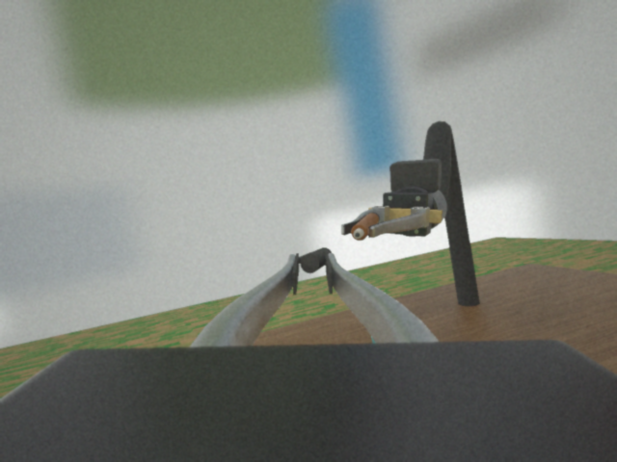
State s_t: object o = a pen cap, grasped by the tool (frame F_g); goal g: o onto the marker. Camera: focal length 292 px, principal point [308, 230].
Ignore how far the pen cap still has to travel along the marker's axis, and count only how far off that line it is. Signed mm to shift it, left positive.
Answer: -7.8 mm
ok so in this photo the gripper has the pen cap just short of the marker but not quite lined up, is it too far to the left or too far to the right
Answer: too far to the left
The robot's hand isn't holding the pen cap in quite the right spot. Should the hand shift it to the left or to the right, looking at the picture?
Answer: It should shift it to the right.
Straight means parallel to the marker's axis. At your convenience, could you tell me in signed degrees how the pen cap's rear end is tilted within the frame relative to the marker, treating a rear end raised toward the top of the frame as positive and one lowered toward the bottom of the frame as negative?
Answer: +7°
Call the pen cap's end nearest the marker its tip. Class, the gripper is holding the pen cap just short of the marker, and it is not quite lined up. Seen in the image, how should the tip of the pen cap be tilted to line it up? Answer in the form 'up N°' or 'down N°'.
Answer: up 7°
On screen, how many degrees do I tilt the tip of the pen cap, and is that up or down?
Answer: 7°, up
